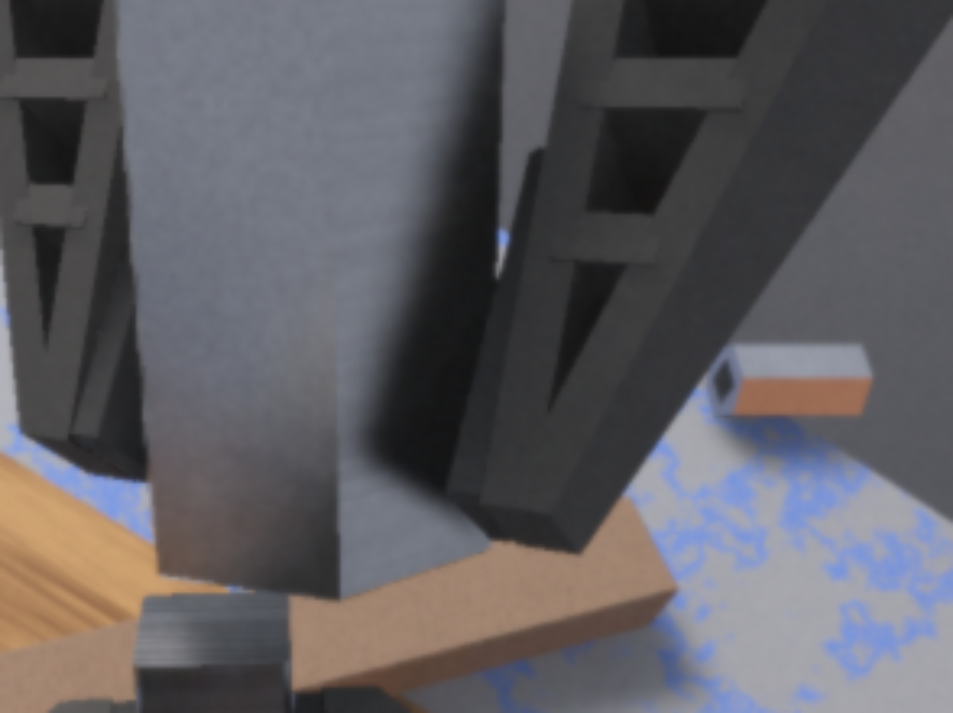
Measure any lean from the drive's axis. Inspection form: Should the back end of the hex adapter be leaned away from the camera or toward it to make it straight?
The back end should be leaned 3.6° toward the camera.

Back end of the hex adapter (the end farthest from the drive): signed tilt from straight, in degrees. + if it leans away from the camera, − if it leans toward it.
3.6°

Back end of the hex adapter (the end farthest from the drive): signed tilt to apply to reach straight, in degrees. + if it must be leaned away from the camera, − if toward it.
-3.6°

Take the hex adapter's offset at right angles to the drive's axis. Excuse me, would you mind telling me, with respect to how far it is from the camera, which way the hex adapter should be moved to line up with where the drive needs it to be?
Nearer the camera

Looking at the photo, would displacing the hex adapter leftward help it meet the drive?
Yes
